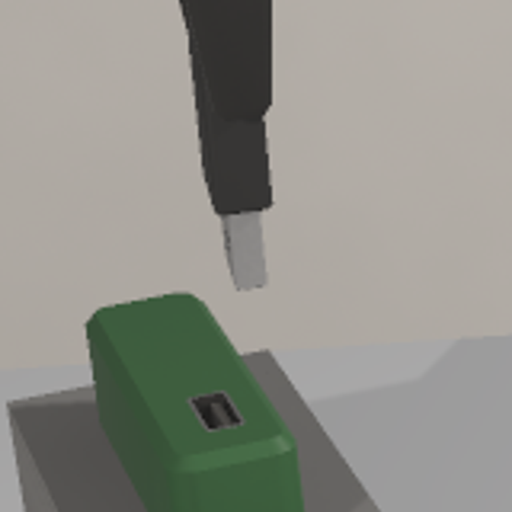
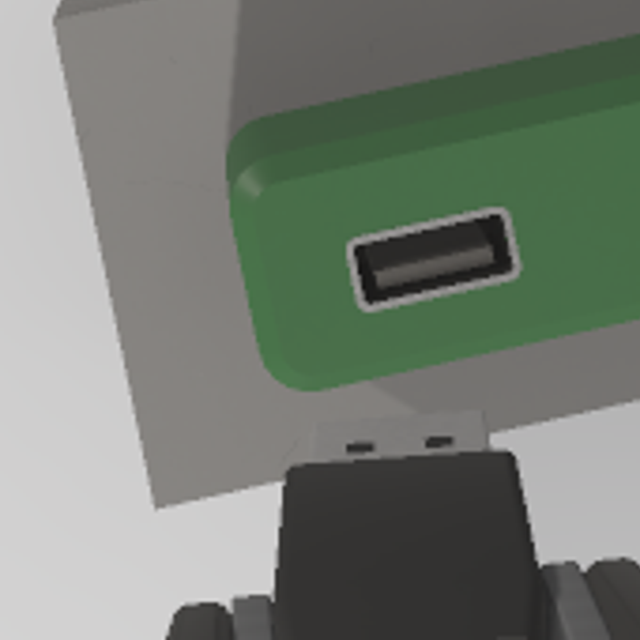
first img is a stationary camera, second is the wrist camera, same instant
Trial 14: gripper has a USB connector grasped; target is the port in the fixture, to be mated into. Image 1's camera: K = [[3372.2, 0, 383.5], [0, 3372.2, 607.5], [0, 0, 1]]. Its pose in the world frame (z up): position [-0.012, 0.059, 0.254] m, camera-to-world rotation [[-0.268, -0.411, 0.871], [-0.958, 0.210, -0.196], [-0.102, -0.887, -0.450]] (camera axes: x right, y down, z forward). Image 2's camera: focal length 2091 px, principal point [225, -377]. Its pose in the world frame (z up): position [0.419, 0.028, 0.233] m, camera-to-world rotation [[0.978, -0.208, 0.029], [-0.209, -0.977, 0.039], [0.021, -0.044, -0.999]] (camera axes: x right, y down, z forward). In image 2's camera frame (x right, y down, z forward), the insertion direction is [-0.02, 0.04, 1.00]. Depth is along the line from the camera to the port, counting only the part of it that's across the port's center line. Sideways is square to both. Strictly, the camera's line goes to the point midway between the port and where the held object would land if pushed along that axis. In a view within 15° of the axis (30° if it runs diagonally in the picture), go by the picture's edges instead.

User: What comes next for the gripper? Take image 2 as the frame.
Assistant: Tilt the USB connector's back end 5° to the right, pivoting on its tip. Roll it 7° anticlockwise, as seen from its back end. Move the USB connector 7.2 mm to the right and 4.8 mm toward the viewer. Then push it straight in.
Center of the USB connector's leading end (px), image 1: [246, 271]
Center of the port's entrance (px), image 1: [216, 411]
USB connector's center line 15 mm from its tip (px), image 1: [235, 172]
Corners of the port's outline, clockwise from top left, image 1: [190, 399], [222, 392], [242, 423], [209, 430]
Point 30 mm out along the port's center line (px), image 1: [189, 215]
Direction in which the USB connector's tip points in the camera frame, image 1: [0.07, 0.85, 0.52]
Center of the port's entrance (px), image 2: [433, 258]
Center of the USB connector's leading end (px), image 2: [400, 447]
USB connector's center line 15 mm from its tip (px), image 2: [406, 537]
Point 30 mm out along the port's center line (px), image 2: [488, 376]
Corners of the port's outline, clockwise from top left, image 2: [352, 245], [501, 212], [514, 271], [365, 305]
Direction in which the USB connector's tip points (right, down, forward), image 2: [0.06, 0.02, 1.00]
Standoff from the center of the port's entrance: 22.7 mm
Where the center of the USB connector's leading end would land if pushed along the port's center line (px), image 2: [371, 348]
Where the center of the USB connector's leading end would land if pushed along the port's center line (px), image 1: [265, 419]

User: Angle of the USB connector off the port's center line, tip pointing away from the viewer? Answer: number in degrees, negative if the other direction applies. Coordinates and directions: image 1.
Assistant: 5

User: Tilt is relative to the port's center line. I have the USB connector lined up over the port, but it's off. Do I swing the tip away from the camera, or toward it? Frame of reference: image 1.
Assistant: Toward the camera.
